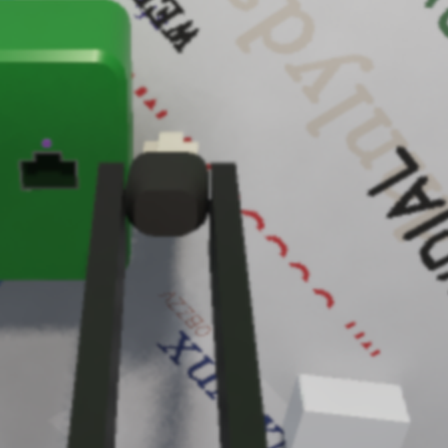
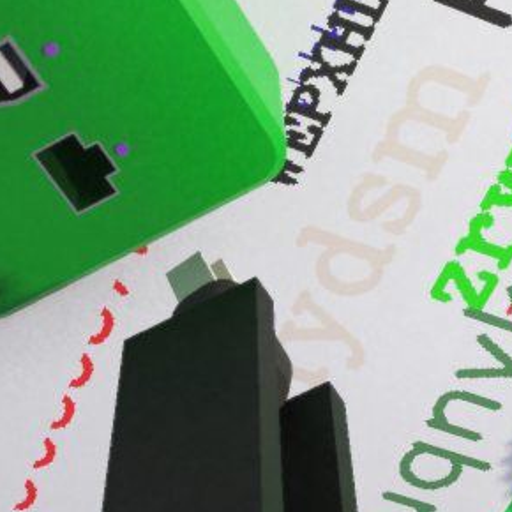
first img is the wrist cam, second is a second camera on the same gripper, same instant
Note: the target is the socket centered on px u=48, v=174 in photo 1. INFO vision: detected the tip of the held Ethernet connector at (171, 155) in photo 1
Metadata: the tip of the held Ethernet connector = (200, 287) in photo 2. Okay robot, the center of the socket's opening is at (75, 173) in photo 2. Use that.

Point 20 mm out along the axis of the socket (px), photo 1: (37, 233)
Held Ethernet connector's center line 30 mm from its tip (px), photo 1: (166, 208)
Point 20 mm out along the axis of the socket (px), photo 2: (61, 243)
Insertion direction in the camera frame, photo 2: [-0.03, -0.43, 0.90]
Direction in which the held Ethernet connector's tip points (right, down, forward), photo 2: [-0.25, -0.25, 0.93]
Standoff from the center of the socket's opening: 1.7 mm
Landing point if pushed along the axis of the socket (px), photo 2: (200, 281)
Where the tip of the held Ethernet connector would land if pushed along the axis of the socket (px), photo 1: (171, 151)
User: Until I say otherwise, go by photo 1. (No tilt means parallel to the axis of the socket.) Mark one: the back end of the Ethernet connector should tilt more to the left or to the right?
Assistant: right
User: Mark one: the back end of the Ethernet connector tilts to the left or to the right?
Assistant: left
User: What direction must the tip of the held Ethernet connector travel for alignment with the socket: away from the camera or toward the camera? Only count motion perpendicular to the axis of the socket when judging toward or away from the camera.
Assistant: Away
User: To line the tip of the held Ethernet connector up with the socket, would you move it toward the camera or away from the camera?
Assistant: Away
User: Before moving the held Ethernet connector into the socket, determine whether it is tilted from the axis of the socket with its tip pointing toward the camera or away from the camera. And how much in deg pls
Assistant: Away, 16°
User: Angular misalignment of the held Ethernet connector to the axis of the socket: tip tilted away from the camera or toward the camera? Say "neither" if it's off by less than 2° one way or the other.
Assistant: Away
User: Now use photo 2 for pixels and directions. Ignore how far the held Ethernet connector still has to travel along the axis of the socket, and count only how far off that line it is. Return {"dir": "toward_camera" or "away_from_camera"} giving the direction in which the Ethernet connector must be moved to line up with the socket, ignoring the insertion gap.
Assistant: {"dir": "toward_camera"}
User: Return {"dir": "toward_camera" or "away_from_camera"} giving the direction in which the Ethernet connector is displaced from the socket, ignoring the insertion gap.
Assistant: {"dir": "away_from_camera"}
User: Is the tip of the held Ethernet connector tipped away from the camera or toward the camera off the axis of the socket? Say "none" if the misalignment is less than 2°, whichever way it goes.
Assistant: Away
